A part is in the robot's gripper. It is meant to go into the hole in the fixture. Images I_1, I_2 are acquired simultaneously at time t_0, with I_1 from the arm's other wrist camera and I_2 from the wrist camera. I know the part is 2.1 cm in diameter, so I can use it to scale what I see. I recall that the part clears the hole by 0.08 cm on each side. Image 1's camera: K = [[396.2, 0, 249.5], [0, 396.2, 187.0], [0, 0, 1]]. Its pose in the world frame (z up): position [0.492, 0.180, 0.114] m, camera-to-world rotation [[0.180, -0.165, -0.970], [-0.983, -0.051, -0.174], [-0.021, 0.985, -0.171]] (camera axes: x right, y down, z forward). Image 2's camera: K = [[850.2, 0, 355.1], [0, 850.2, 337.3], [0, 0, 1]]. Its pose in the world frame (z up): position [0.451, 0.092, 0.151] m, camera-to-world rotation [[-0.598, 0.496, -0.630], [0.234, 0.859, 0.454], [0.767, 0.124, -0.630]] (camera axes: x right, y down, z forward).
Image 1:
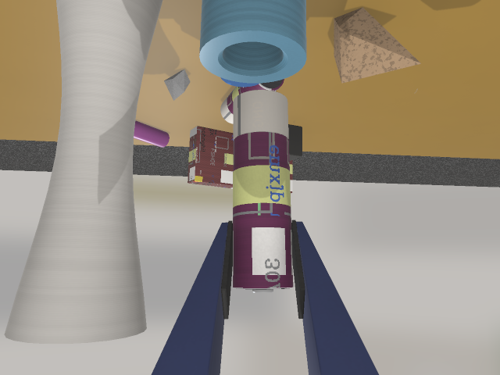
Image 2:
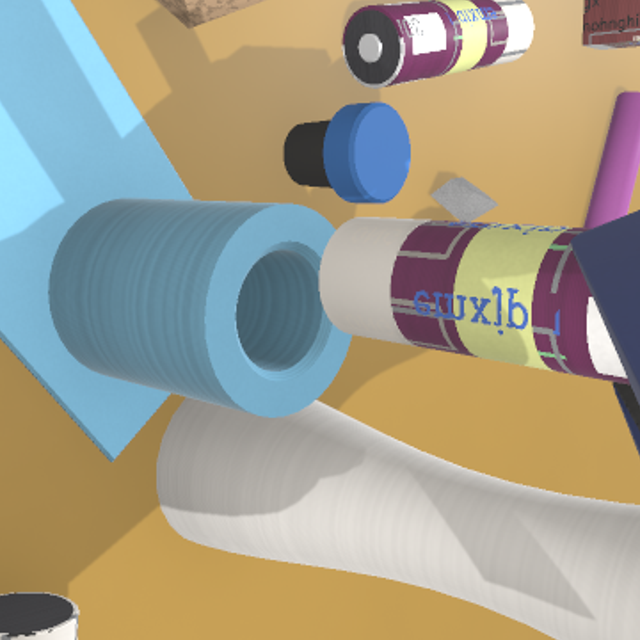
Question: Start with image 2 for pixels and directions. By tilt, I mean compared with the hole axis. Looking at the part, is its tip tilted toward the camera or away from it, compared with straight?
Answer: away
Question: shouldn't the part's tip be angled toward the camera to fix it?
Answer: yes
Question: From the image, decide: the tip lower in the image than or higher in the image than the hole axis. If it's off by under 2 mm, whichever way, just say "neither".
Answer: higher
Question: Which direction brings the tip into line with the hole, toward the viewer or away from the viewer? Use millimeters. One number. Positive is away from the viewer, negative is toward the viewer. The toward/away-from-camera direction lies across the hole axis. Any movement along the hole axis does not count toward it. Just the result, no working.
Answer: -4
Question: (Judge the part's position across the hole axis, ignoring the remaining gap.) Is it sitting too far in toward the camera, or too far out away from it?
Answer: Too far out away from it
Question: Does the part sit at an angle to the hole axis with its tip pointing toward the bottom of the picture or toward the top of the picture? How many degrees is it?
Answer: 1 degree up
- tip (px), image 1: (260, 101)
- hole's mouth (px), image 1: (252, 60)
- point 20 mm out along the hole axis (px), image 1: (251, 111)
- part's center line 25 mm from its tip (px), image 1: (261, 163)
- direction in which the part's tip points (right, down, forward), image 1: [-0.01, -0.98, 0.22]
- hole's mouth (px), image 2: (287, 311)
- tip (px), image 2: (359, 276)
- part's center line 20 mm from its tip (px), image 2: (449, 286)
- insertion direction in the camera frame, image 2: [-0.77, -0.12, 0.63]
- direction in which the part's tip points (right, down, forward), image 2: [-0.73, -0.13, 0.67]
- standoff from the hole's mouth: 13 mm
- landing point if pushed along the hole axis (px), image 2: (307, 270)
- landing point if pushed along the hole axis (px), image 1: (260, 71)
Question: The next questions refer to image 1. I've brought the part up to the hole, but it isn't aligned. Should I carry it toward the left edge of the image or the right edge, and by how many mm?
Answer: The left edge, 3 mm
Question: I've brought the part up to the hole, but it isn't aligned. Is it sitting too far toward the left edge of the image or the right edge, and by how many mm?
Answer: The right edge, 3 mm
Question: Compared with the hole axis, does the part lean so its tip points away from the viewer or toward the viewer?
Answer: away
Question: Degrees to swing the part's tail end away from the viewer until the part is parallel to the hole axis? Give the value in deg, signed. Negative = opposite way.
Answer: +3
